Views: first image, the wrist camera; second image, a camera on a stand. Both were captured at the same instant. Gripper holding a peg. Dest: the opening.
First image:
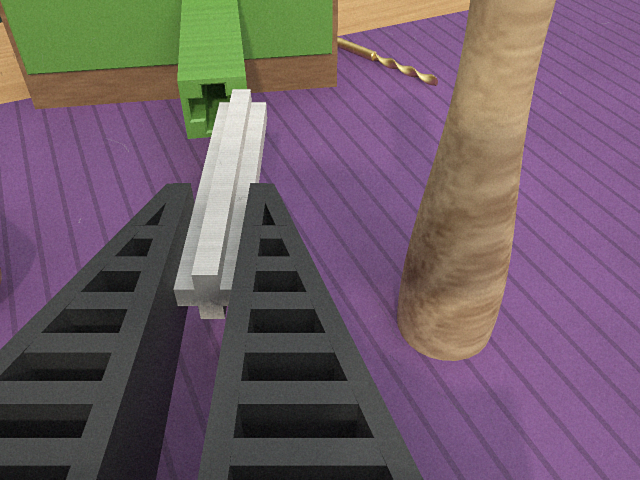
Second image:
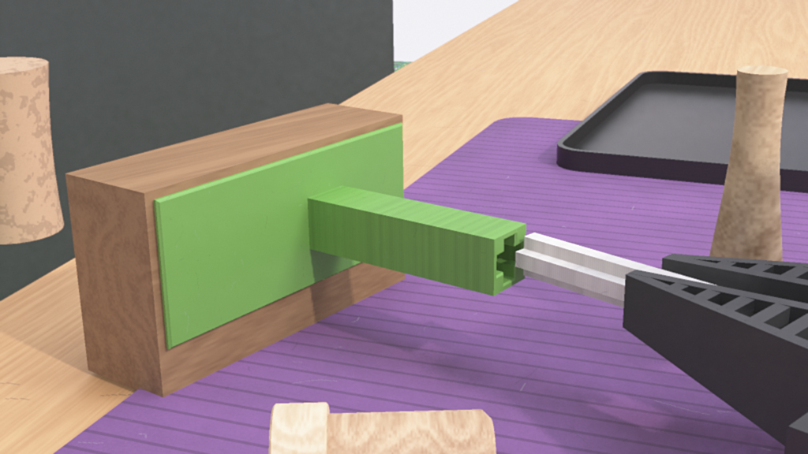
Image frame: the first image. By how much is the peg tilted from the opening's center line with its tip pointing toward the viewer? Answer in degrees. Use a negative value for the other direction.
1
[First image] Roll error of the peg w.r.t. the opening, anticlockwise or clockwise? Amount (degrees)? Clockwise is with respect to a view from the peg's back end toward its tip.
0 degrees
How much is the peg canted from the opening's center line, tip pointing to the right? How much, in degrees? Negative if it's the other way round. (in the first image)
9
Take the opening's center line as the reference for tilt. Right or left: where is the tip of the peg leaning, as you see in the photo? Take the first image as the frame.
right
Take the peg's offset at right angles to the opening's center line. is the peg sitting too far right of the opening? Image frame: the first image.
yes
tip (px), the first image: (243, 110)
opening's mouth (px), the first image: (215, 108)
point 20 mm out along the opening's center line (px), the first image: (217, 153)
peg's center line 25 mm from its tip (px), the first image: (232, 169)
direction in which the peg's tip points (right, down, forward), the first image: [0.00, -0.68, 0.73]
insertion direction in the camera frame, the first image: [-0.15, -0.67, 0.72]
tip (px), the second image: (528, 254)
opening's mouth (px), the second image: (510, 259)
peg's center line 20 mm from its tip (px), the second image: (586, 271)
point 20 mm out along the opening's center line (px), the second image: (573, 274)
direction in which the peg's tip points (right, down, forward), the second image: [-0.69, -0.22, 0.69]
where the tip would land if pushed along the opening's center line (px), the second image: (523, 252)
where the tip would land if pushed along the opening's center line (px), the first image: (243, 106)
